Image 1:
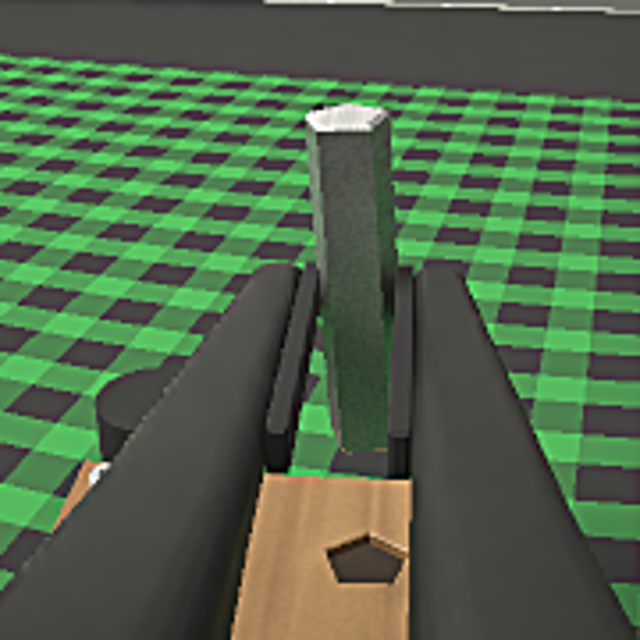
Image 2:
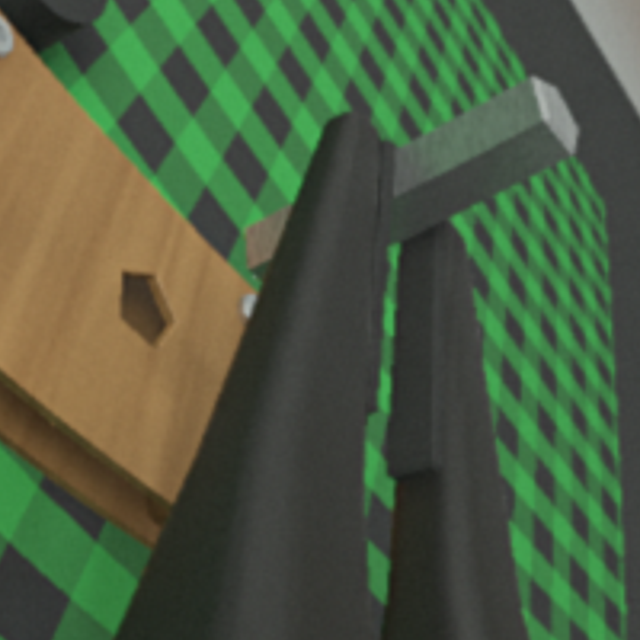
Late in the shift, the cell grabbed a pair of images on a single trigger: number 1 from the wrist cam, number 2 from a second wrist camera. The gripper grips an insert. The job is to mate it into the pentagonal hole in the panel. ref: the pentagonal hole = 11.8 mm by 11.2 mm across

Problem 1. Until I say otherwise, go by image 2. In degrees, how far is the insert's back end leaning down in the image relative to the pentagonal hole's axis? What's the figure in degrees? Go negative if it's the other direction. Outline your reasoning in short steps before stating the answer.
Tip at (265, 261)
30 mm back along its center line: (458, 165)
If it were straight, that would be at (467, 176)
The difference has a component of 13.7 px up in the image
At about 8.45 px/mm, that's 13.7 / 8.45 = 1.6 mm
Its back end leans asin(1.6 / 30) = 3° that way, so its tip points down in the image
Answer: -3

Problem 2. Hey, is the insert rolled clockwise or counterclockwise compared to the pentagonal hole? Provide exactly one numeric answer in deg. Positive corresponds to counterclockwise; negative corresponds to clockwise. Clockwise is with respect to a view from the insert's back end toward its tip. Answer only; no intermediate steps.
0

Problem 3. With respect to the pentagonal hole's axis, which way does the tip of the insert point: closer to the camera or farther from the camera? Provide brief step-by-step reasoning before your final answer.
If it were straight, the insert would be seen about 59° from end-on
It's seen about 57° from end-on
Its back end leans 59 - 57 = 2° closer to the camera, so its tip points farther from the camera
Answer: farther
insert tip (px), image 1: (368, 436)
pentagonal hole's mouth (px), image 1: (367, 559)
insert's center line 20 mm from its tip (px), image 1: (358, 300)
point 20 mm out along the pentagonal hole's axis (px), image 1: (368, 442)
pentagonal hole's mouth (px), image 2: (147, 307)
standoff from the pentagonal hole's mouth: 21.0 mm
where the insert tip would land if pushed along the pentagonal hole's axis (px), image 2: (147, 308)
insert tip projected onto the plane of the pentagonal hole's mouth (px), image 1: (367, 560)
